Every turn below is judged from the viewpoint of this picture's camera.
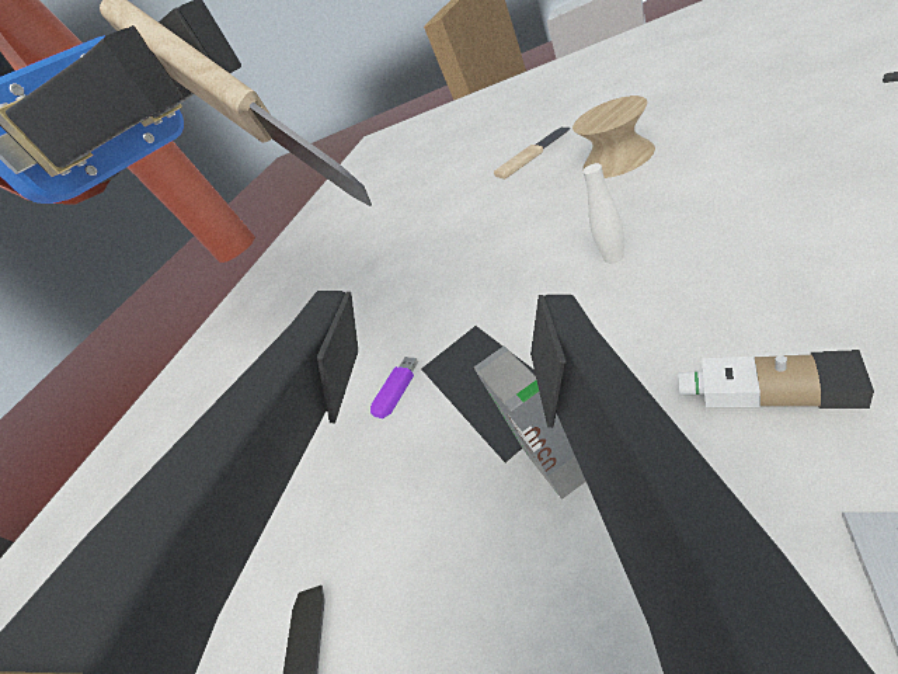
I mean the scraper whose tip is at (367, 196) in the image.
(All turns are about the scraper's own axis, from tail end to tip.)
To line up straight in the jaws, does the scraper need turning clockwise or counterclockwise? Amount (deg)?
24 degrees clockwise
